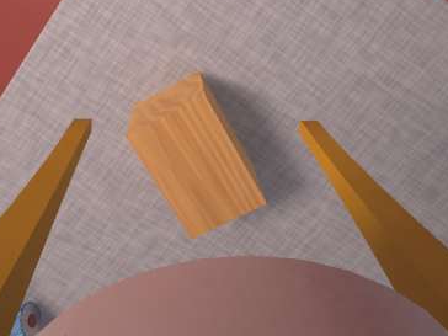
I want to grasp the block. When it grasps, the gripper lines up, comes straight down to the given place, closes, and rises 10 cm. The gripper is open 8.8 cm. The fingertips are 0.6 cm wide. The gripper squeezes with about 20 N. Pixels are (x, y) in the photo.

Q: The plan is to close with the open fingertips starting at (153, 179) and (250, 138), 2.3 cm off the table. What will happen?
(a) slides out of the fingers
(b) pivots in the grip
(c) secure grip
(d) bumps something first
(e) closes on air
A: c
